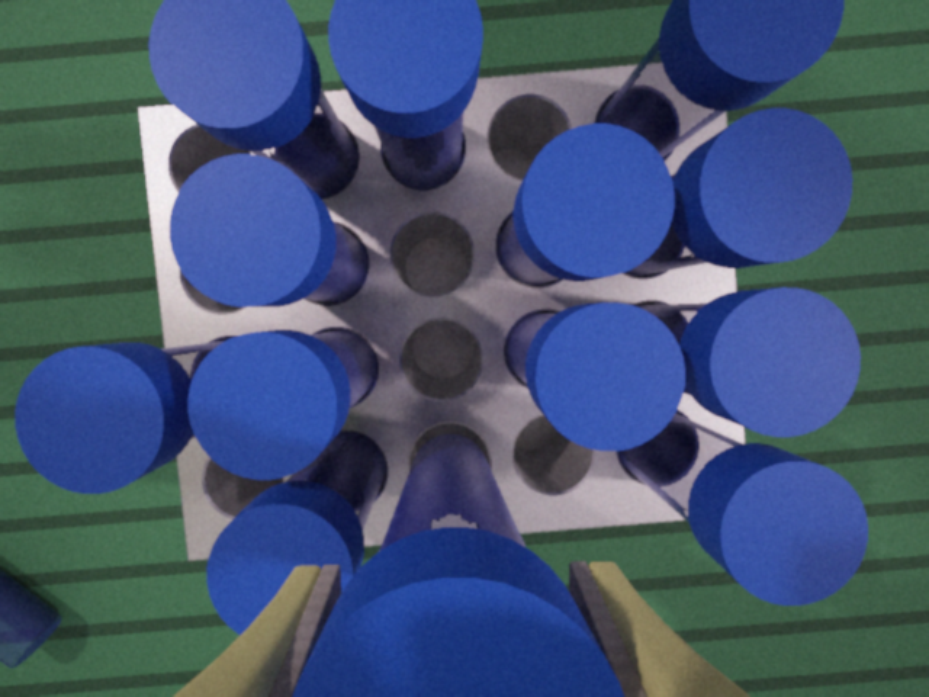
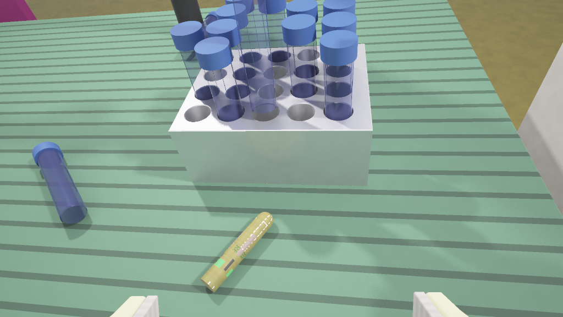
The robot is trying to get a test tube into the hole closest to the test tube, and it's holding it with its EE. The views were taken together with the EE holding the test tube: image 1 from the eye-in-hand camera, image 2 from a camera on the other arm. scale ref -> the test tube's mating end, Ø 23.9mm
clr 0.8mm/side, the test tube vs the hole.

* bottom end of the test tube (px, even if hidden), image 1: (450, 472)
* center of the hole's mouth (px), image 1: (450, 463)
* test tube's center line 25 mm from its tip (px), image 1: (450, 490)
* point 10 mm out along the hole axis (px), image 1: (450, 472)
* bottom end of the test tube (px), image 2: (264, 107)
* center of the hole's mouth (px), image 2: (265, 112)
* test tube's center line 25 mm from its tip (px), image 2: (260, 82)
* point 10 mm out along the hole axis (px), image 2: (263, 103)
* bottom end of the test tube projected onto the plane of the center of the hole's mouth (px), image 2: (265, 112)
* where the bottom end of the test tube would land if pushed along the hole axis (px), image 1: (450, 466)
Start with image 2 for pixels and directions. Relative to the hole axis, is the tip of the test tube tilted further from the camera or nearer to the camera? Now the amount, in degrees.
nearer, 6°
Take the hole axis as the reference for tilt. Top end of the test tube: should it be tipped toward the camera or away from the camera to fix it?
toward
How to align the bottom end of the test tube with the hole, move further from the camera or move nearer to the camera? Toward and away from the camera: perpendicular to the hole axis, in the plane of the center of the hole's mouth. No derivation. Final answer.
further
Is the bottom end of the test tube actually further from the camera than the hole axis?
no
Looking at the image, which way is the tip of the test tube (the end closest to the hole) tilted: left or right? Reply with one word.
left
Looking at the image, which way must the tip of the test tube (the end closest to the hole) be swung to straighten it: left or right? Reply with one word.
right
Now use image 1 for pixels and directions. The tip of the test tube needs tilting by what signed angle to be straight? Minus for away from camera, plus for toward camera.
+6°
